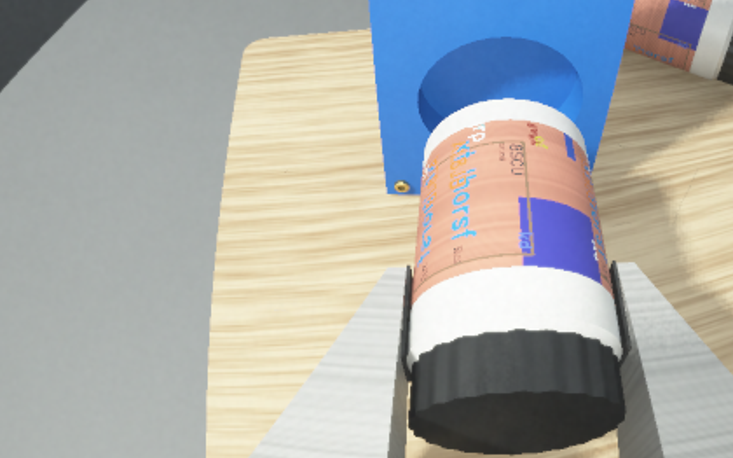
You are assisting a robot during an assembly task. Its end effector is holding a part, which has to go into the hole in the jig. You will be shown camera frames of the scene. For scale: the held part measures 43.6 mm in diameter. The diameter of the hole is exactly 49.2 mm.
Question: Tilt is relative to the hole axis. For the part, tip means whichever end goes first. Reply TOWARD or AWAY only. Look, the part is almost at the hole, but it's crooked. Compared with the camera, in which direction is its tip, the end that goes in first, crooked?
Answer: AWAY
